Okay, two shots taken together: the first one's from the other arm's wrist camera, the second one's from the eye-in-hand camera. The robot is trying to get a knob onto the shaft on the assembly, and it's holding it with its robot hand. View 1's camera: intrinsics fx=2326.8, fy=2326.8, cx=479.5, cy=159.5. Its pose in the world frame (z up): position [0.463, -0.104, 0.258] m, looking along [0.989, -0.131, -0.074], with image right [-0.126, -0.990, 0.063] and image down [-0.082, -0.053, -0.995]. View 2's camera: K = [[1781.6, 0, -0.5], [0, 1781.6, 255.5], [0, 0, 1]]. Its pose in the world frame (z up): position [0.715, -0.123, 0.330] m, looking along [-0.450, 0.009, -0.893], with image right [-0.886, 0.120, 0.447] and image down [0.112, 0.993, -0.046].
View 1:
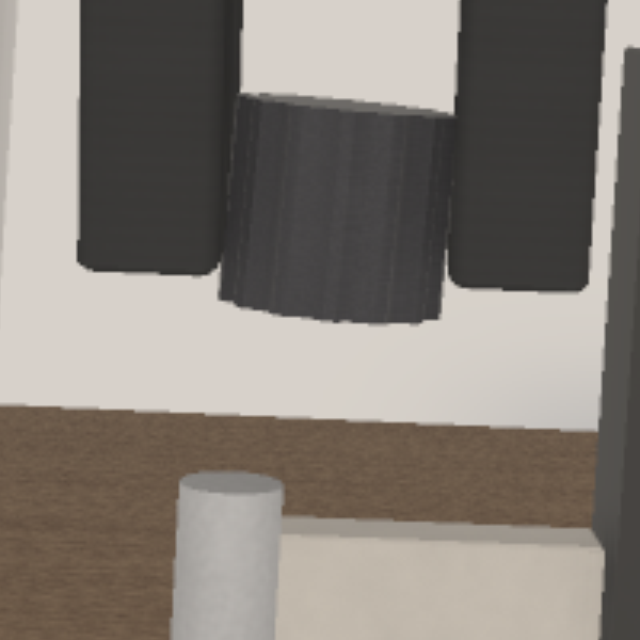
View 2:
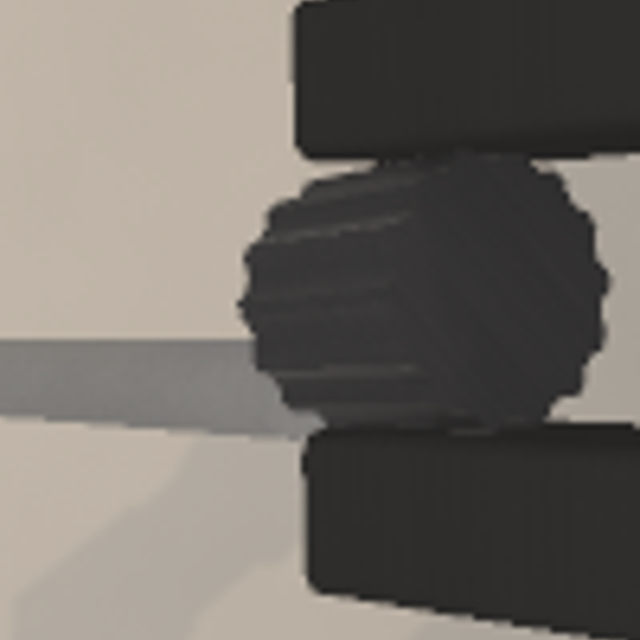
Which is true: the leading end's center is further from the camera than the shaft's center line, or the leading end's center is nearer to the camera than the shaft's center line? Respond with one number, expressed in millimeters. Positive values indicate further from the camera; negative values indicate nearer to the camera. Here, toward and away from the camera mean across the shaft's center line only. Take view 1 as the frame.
5.0

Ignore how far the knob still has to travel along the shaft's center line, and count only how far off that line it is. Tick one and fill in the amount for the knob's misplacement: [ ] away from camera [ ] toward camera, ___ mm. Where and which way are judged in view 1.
Away from camera, 5.0 mm
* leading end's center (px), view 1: x=329, y=306
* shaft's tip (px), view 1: x=231, y=482
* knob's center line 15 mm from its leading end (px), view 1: x=348, y=111
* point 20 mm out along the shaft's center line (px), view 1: x=246, y=216
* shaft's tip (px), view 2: x=298, y=388
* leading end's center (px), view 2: x=344, y=302
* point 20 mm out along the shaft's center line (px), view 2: x=480, y=395
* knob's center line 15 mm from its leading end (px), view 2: x=497, y=287
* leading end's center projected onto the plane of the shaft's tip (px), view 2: x=236, y=306
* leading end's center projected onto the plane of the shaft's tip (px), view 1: x=319, y=472

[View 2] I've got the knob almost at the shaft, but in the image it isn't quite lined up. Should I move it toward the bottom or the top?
bottom

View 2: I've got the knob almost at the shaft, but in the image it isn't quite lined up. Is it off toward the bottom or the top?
top
